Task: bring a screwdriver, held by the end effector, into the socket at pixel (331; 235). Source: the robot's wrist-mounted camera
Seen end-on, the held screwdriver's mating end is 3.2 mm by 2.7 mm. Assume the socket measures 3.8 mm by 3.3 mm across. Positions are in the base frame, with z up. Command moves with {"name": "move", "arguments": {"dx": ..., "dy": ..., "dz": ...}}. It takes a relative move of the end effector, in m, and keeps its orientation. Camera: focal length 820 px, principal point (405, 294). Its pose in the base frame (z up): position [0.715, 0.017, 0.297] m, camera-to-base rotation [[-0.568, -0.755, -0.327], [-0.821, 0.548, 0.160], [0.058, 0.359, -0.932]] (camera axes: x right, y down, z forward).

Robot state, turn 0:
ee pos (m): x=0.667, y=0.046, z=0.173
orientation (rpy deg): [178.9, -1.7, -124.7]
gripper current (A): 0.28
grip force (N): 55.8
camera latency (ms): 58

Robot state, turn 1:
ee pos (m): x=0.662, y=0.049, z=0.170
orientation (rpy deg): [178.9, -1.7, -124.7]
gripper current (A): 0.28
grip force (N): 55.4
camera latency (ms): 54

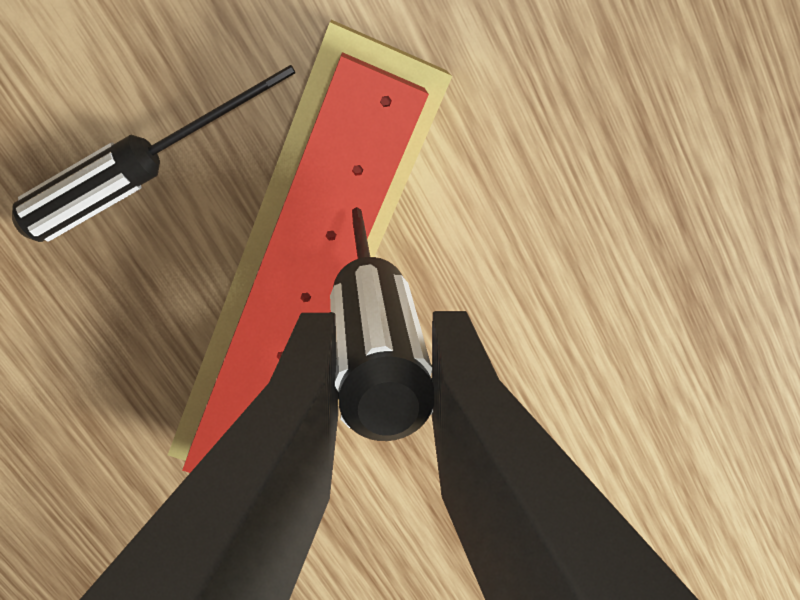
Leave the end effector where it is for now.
{"name": "move", "arguments": {"dx": 0.000, "dy": 0.000, "dz": 0.000}}

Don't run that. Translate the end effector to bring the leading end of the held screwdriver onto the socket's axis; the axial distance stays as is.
{"name": "move", "arguments": {"dx": -0.008, "dy": 0.016, "dz": 0.000}}
